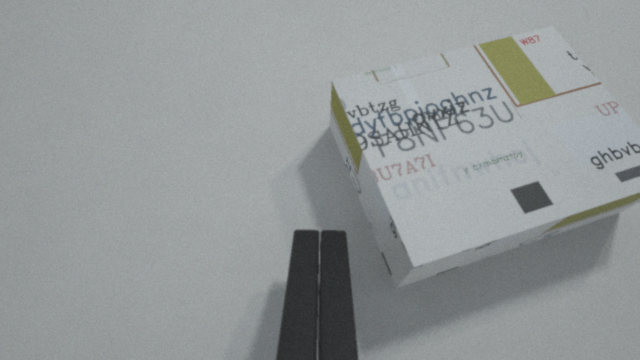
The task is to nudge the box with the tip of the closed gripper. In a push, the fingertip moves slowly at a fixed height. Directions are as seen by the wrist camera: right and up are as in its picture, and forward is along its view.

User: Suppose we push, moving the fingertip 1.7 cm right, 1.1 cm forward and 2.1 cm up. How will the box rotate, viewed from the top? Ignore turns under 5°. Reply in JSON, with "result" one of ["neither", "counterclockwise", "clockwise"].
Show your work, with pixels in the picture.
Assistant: The push goes from (319, 247) to (378, 166).
In the picture, it goes mostly up.
The center of mass is at (479, 148).
The push's line passes left of the center of mass.
Pushing up, left of the center of mass, turns it clockwise.
Answer: {"result": "clockwise"}

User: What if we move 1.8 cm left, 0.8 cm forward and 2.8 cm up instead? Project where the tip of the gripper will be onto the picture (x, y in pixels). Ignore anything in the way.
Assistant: (253, 141)
